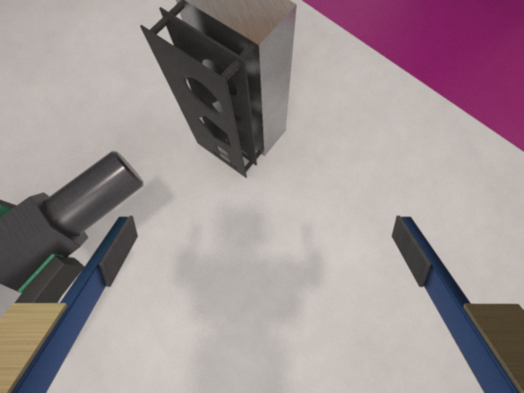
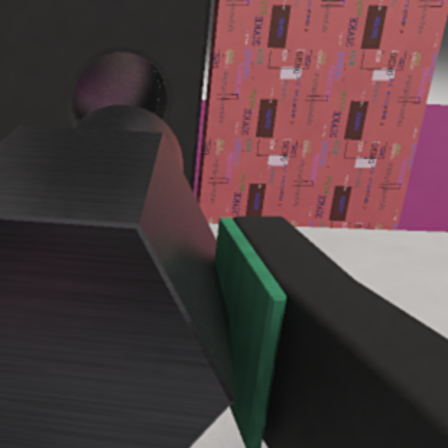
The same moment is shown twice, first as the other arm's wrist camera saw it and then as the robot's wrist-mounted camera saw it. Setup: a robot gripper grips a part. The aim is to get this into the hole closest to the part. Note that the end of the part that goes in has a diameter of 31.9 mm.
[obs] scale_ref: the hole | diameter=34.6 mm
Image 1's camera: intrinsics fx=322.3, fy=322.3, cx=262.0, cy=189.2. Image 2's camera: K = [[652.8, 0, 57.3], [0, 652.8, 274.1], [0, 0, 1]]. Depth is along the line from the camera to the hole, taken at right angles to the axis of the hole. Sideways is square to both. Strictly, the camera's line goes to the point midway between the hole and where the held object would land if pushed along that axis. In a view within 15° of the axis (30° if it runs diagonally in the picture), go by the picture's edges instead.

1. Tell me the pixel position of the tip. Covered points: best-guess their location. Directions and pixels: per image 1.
[130, 167]
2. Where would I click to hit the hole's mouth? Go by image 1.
[203, 96]
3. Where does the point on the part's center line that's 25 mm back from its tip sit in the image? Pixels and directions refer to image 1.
[100, 189]
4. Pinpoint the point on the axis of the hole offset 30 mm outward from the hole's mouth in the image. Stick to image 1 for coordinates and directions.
[176, 125]
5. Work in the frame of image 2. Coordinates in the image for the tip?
[121, 164]
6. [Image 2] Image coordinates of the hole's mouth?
[119, 102]
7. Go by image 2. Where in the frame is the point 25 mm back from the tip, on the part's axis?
[109, 193]
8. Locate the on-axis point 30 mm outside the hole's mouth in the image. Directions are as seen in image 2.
[127, 119]
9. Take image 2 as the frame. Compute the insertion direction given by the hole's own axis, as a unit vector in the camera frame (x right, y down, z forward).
[0.00, -0.42, 0.91]
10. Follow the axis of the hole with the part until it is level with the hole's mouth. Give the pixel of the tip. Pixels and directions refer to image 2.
[103, 110]
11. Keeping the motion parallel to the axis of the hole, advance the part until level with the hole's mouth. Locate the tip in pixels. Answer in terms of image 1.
[198, 94]
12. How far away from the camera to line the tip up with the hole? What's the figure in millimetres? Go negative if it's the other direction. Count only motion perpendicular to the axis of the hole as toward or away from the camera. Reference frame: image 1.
-5
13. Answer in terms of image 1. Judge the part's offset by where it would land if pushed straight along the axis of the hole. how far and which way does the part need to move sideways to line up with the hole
3 mm right
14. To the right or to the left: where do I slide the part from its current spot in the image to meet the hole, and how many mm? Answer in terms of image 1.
To the right, 3 mm
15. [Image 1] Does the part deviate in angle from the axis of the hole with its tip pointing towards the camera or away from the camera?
Towards
